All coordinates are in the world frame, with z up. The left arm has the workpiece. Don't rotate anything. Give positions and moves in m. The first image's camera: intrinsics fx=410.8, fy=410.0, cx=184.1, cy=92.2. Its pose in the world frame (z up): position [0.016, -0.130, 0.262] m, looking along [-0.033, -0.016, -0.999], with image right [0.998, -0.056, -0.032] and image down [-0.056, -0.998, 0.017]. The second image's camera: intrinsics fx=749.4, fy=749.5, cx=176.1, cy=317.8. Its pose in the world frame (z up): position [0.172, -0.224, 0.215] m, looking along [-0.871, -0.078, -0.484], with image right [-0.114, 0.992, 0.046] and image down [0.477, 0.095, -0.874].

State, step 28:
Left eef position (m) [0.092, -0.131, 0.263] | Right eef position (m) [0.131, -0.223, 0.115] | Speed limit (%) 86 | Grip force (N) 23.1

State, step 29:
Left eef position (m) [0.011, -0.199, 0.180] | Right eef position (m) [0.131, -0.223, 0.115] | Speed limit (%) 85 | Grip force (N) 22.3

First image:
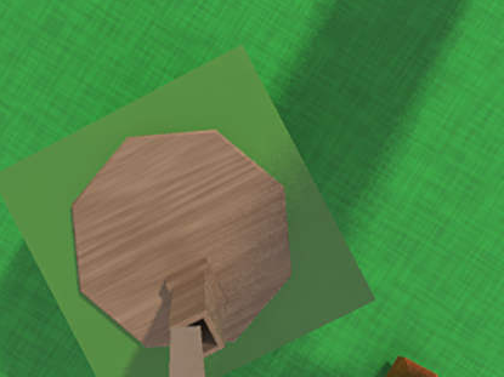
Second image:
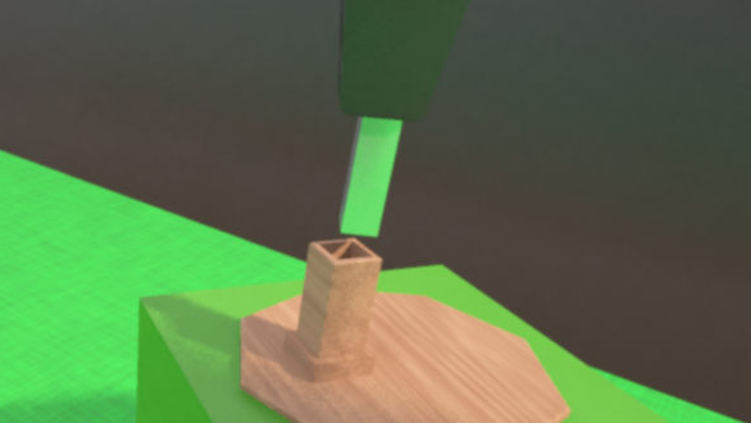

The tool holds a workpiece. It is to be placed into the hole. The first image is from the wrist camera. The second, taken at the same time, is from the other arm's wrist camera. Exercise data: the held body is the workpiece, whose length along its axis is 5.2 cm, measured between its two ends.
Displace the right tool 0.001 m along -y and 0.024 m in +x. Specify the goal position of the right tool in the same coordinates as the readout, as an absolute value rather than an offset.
[0.155, -0.224, 0.115]
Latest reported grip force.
22.3 N
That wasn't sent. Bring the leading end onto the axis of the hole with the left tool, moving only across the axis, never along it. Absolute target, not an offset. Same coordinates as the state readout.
[0.014, -0.201, 0.180]
